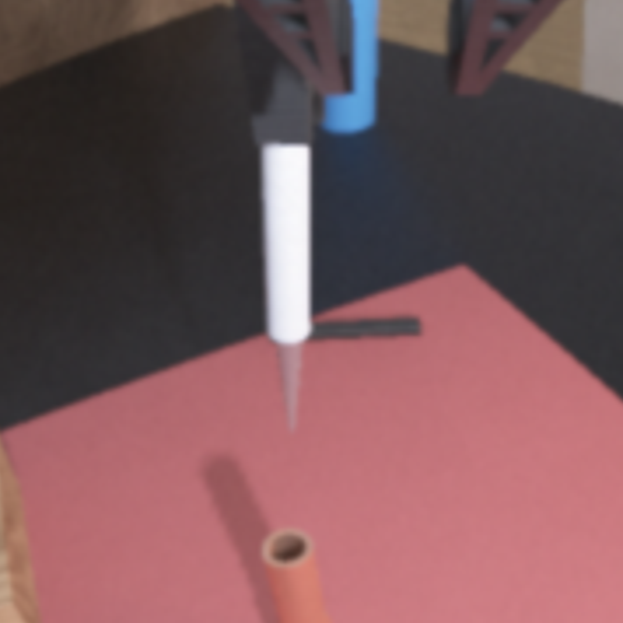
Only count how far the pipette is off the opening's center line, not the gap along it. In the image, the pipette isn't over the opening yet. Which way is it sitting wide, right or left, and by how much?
Right, 7.8 mm
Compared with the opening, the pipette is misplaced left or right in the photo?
Right
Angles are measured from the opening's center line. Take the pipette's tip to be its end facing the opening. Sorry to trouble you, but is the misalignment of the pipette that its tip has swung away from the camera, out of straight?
No
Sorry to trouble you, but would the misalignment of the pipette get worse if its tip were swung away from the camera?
No
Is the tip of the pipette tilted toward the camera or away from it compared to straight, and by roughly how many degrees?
Toward the camera, 5°
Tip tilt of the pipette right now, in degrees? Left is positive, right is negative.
+6°
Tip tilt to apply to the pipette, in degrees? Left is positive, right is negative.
-6°
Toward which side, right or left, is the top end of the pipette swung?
right
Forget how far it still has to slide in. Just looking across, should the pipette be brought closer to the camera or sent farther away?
closer
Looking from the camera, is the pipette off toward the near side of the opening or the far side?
Far side
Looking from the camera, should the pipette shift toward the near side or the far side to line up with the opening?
Near side
